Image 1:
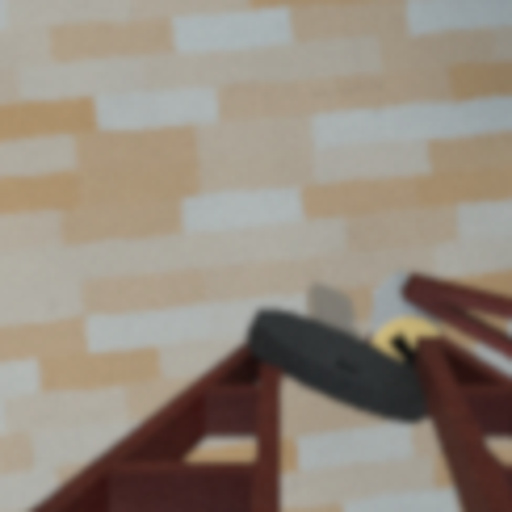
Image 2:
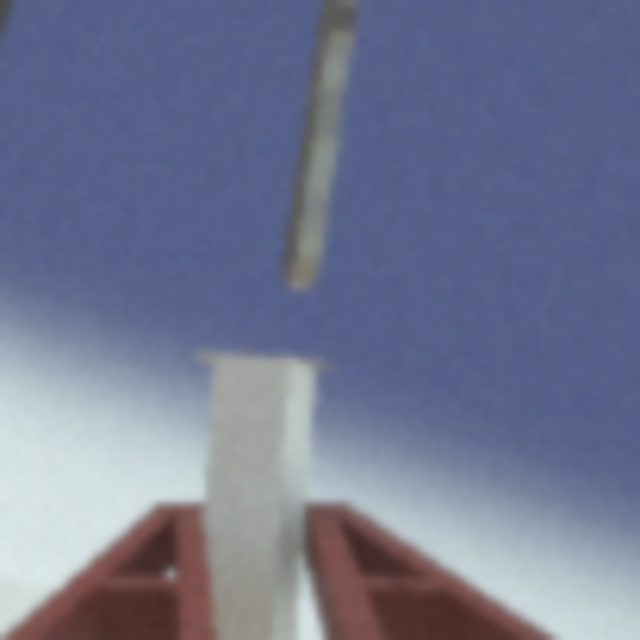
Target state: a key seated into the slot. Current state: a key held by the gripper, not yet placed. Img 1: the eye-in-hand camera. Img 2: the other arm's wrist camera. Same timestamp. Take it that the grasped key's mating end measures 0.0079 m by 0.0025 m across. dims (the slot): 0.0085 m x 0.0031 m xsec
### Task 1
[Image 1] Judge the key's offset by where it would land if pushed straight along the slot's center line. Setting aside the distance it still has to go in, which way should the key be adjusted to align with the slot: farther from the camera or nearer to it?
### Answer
Farther

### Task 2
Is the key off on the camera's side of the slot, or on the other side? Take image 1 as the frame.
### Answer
the camera's side

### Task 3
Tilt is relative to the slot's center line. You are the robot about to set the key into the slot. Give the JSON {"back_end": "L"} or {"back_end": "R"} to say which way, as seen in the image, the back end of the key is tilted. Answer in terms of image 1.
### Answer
{"back_end": "R"}

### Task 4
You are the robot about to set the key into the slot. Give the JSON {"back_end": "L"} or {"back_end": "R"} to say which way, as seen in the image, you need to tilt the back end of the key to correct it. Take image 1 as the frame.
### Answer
{"back_end": "L"}

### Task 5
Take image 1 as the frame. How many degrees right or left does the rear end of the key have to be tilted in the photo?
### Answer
4° left.

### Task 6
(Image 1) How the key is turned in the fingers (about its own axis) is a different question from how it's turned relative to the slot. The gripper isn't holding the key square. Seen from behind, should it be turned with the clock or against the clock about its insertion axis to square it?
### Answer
It should be turned against the clock.

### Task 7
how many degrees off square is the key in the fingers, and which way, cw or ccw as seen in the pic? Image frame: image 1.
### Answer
23° cw

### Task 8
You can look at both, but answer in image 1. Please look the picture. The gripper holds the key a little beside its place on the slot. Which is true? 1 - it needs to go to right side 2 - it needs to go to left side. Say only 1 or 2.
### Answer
1

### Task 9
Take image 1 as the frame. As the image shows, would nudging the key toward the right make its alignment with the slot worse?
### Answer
No

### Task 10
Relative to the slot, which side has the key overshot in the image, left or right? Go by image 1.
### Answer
Left

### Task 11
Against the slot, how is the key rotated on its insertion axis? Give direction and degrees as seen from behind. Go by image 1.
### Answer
Anticlockwise 24°

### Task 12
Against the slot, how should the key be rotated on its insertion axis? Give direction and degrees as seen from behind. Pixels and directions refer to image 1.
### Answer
Clockwise 24°

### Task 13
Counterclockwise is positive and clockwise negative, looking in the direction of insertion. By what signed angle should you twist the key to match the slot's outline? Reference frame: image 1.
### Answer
-24°

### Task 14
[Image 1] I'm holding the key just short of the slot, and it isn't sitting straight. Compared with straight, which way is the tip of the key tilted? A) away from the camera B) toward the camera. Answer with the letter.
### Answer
A
